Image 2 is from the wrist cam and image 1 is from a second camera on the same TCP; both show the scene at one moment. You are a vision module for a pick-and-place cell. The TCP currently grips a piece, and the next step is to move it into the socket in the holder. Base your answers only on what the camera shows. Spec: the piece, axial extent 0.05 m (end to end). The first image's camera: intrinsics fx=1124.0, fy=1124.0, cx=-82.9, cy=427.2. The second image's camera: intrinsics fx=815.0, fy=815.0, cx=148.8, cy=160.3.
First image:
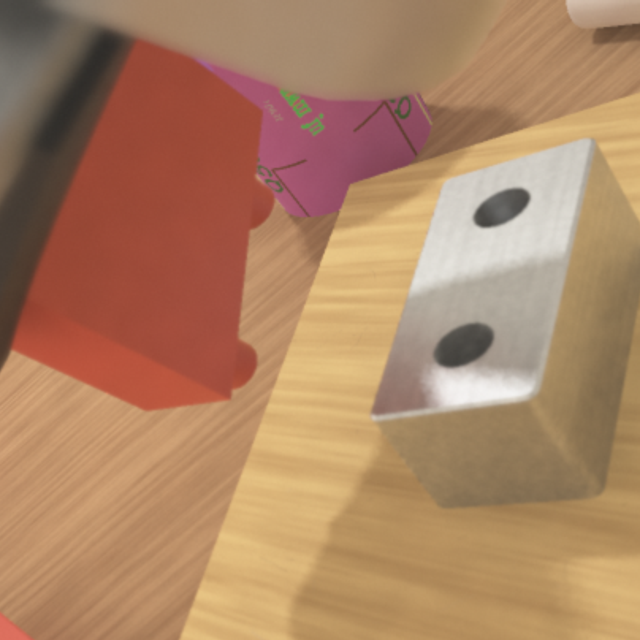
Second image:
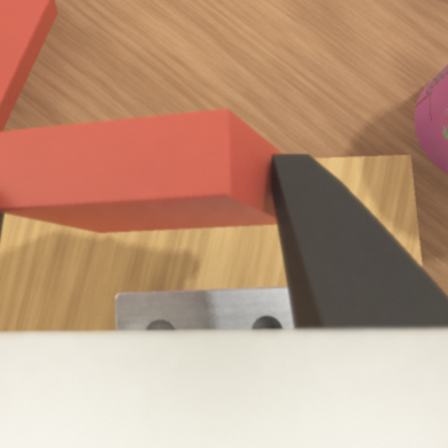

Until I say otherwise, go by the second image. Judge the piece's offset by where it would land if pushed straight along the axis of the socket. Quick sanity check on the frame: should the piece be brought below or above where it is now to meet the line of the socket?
Below
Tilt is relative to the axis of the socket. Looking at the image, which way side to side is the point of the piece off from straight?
Right
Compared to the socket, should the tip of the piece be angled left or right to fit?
Left.
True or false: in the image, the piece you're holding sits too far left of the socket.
True
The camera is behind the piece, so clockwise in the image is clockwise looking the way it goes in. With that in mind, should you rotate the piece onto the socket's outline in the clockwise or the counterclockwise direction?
Rotate it in the counterclockwise direction.
